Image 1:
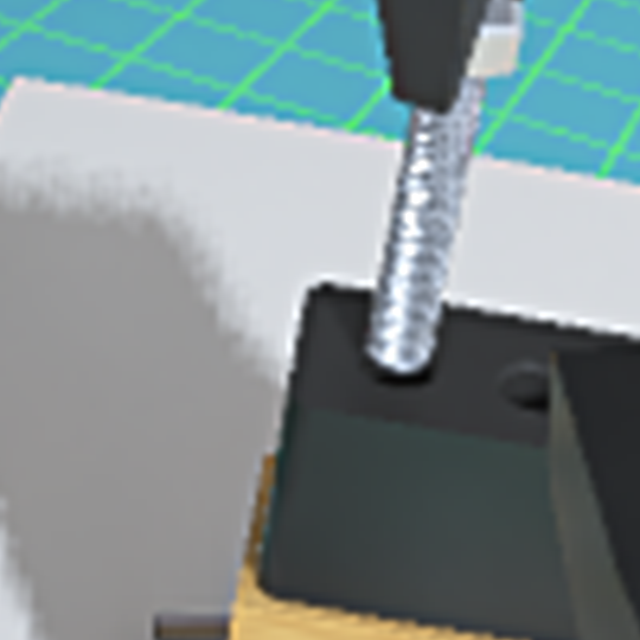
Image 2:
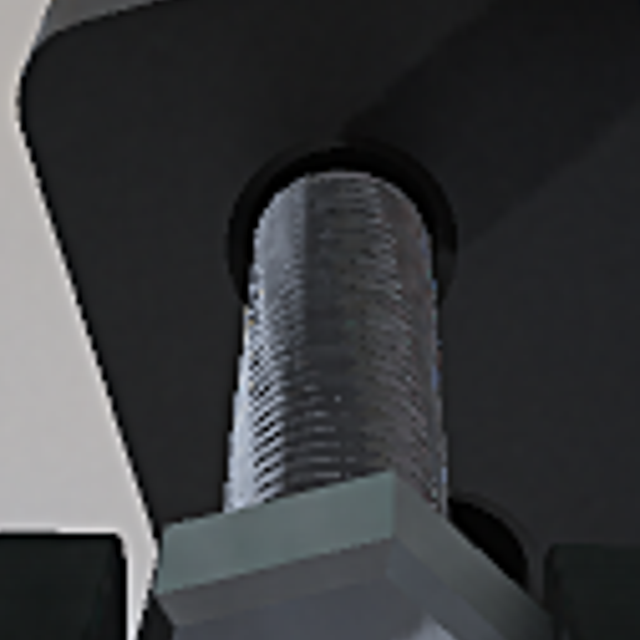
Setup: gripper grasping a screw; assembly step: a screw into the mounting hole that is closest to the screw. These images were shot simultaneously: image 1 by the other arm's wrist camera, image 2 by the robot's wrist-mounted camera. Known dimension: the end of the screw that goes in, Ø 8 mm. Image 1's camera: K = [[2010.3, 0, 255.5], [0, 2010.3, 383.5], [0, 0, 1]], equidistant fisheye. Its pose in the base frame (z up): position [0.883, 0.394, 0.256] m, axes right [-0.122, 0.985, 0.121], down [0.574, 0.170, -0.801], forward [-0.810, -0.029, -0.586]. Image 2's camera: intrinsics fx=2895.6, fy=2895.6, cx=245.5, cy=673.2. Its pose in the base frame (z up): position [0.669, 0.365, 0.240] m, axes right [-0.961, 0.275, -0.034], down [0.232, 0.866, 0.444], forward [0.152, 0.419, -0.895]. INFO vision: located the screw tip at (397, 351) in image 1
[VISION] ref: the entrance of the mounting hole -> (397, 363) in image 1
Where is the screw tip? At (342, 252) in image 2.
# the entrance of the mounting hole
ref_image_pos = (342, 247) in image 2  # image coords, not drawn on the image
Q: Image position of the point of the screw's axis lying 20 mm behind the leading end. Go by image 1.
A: (425, 212)
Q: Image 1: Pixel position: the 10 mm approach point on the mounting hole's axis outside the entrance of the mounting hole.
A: (411, 295)
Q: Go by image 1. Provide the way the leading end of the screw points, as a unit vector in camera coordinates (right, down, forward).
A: [-0.12, 0.80, 0.59]
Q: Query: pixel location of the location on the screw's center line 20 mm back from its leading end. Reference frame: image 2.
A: (338, 420)
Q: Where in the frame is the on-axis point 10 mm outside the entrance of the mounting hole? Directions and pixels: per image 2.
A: (341, 323)
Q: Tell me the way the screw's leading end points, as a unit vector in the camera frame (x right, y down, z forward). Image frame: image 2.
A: [0.04, -0.45, 0.89]
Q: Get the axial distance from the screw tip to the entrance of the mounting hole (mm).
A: 1.6 mm
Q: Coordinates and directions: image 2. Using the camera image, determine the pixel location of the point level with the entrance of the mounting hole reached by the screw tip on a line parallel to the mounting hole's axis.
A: (342, 241)
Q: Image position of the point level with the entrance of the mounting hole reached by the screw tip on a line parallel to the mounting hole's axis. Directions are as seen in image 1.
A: (395, 362)
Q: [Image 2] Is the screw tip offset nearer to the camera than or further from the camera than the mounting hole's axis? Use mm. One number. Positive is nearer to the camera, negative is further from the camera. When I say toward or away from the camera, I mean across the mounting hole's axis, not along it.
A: +0.3
